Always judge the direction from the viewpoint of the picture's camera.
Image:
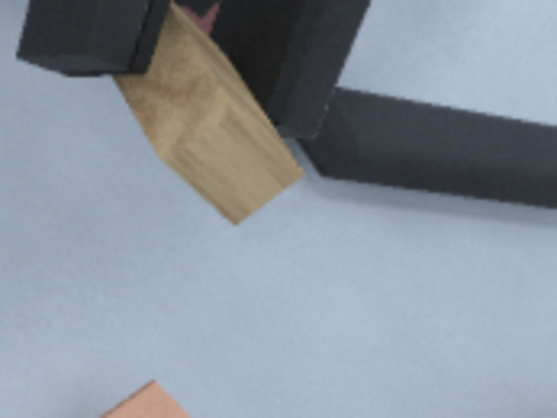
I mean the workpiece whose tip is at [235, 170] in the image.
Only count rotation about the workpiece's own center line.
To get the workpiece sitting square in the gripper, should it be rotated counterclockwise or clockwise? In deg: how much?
17.6° counterclockwise
